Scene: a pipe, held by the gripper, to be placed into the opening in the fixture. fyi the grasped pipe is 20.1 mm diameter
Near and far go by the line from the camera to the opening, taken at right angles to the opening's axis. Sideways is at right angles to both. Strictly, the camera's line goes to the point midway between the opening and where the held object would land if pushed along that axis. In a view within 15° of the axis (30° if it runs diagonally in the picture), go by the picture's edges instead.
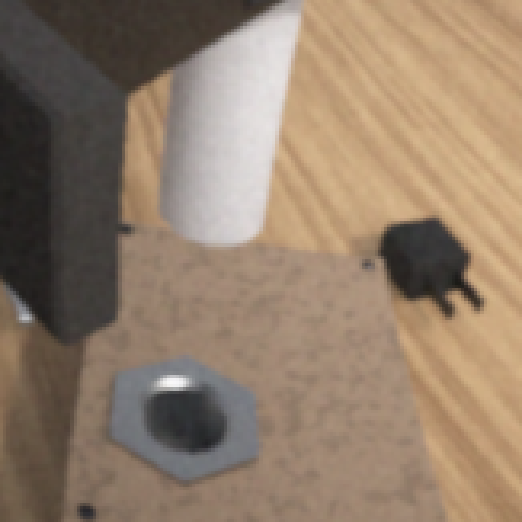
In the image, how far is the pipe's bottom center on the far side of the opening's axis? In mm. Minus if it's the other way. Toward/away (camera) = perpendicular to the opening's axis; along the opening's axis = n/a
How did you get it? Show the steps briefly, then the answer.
Bottom at (210, 210), opening at (185, 414)
Gap along the axis ≈ 67.5 mm
Pushed straight in, it lands at (194, 428)
Its miss has a component of 12.1 px nearer to the camera
Scale that way ≈ 3.22 px/mm
Offset = 12.1 / 3.22 = 3.8 mm
Answer: -3.8

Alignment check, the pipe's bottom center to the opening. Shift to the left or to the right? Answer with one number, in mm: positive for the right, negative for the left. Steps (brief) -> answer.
Bottom at (210, 210), opening at (185, 414)
Gap along the axis ≈ 67.5 mm
Pushed straight in, it lands at (194, 428)
Its miss has a component of 9.2 px to the right
Scale that way ≈ 4.31 px/mm
Offset = 9.2 / 4.31 = 2.1 mm
Answer: -2.1

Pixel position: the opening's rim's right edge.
(228, 420)

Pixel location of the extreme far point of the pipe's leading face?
(214, 179)

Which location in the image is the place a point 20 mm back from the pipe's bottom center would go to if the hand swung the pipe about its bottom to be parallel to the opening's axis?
(222, 121)
